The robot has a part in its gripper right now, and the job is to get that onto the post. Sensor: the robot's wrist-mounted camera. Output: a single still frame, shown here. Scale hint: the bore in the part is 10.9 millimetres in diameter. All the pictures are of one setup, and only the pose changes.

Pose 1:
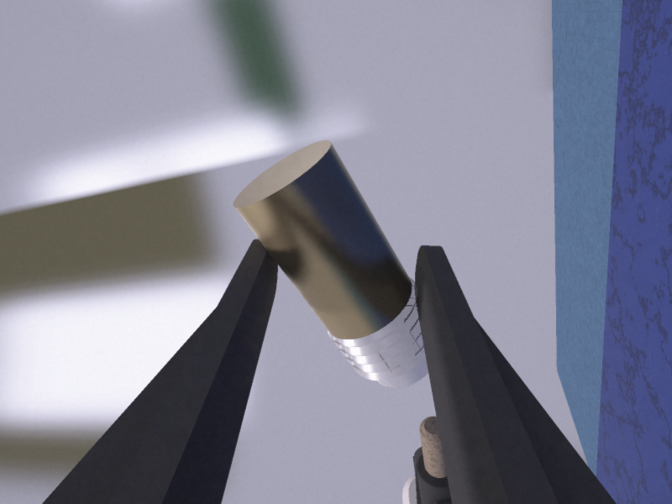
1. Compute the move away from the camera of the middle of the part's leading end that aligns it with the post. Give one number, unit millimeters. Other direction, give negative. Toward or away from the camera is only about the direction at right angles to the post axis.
0.9

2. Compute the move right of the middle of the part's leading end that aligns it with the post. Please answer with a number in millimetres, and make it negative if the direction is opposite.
6.4

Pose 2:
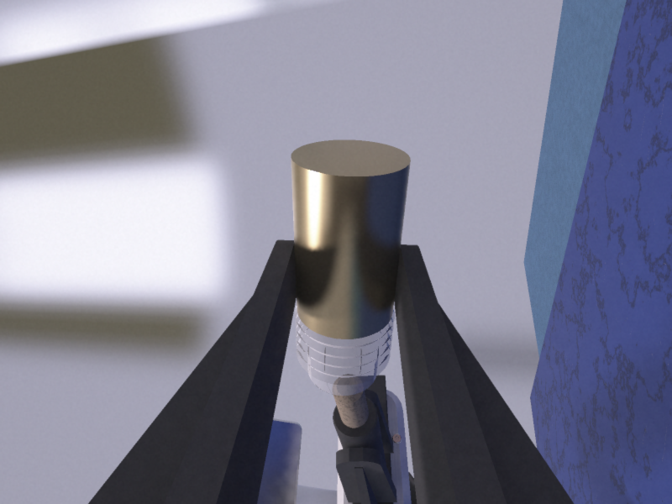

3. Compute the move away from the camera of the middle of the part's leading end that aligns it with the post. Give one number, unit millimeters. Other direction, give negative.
0.0

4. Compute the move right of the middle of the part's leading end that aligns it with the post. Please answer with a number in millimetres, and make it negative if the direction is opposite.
0.0

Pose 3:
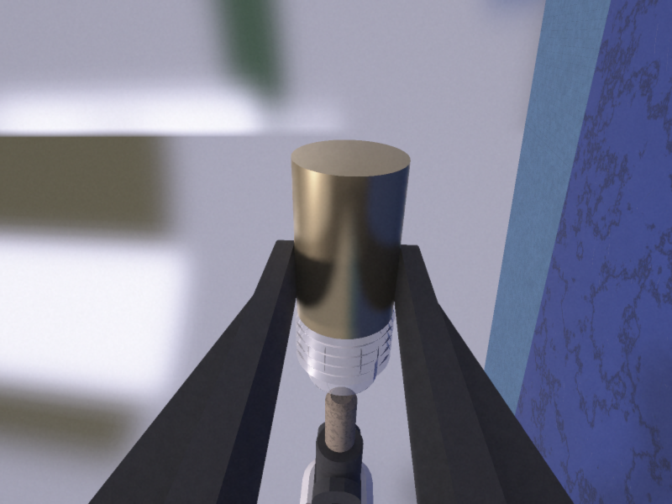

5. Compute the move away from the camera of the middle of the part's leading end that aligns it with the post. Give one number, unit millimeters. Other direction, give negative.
0.0

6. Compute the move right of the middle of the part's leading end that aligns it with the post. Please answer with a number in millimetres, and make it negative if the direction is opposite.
0.0

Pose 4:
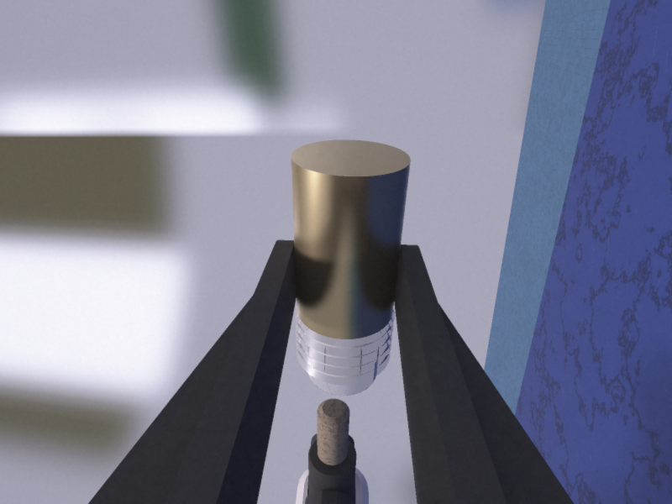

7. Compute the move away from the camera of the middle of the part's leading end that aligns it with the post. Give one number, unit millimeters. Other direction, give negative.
-3.7

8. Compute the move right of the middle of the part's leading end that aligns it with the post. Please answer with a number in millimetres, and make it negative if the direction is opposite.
-2.3

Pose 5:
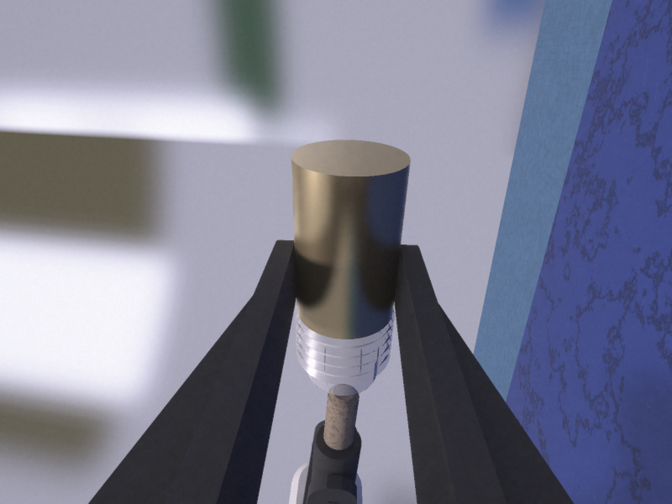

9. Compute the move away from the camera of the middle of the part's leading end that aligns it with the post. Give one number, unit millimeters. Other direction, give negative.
1.9

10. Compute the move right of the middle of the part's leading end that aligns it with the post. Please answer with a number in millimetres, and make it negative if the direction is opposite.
1.3

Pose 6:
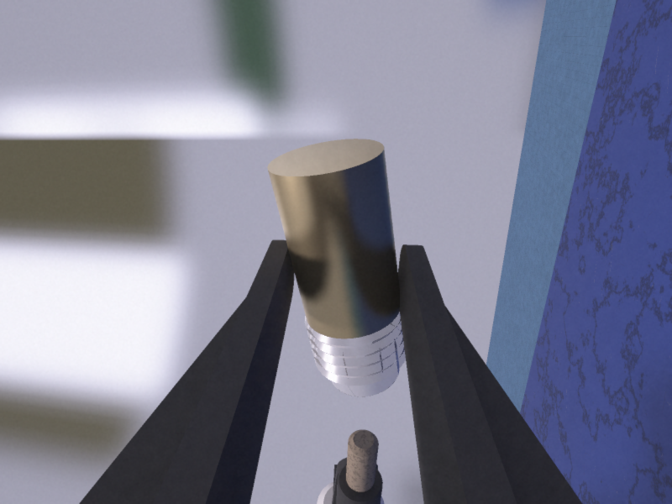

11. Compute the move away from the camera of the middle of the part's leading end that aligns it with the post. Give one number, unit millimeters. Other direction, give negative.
-1.8

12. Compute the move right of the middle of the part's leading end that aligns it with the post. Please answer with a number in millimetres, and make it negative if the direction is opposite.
1.4

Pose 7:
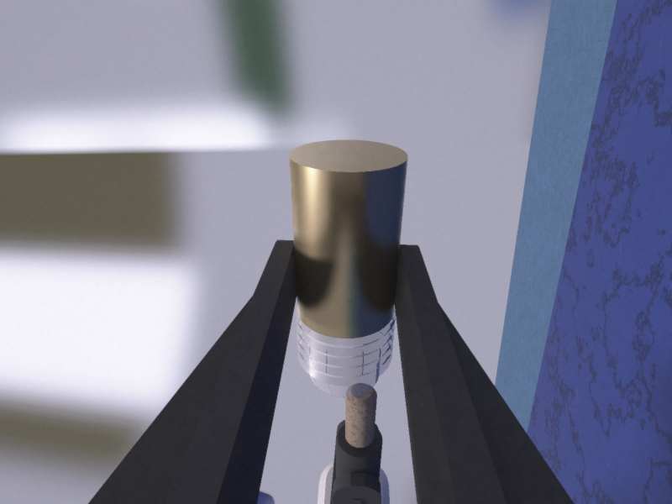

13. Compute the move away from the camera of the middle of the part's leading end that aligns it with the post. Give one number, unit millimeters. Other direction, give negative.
5.4

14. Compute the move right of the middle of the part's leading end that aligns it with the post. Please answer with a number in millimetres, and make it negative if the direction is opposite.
5.5

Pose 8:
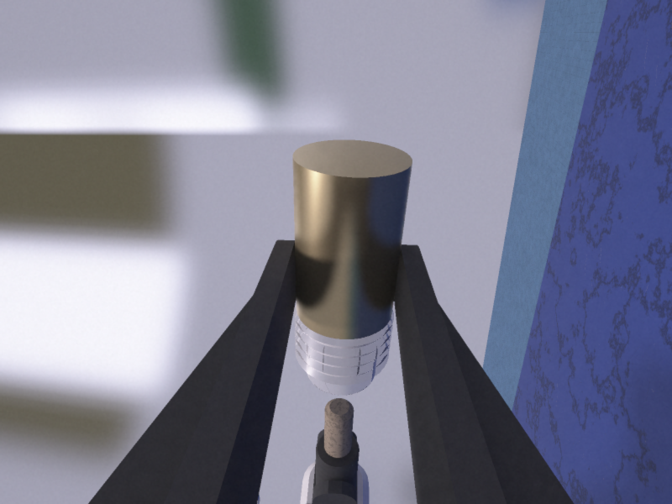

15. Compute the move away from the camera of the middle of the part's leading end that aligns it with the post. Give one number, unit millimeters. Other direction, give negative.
6.5

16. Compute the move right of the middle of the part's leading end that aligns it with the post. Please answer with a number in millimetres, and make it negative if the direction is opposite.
0.0
